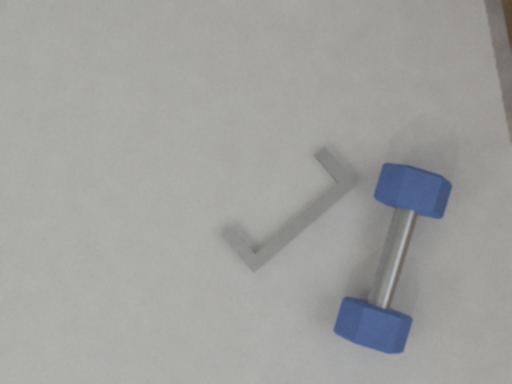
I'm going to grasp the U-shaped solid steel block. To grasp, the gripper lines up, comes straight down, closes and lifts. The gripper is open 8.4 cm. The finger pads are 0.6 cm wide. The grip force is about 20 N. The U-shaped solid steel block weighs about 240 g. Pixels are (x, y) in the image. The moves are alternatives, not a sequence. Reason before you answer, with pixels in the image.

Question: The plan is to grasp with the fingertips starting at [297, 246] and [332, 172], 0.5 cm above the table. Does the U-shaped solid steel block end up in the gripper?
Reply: Way in: a finger hits the U-shaped solid steel block at [335, 173].
Answer: No

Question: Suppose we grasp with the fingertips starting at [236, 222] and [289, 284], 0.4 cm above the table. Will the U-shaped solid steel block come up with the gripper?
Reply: Way in: clear.
The fingers overlap it by 0.6 cm from their tips.
Width at the pads: 1.3 cm
Once gripped, the pads press on it head-on.
Weight: about 240 g
Center of mass: [295, 216], 5.0 cm horizontally from the middle of where it's gripped
The pads can hold that.
Answer: Yes.

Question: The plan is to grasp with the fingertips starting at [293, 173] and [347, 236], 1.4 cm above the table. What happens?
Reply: Way in: clear.
Between the pads: nothing. They close 0.4 cm short of it.
Answer: The fingers miss it, and close on air.

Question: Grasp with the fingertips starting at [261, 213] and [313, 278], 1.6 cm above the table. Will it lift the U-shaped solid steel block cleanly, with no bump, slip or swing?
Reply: Way in: clear.
Between the pads: nothing. They close 0.6 cm short of it.
Answer: No.

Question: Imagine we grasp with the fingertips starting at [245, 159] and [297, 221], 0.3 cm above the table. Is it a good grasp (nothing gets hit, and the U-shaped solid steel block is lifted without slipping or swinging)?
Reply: Way in: a finger hits the U-shaped solid steel block at [296, 223].
Answer: No
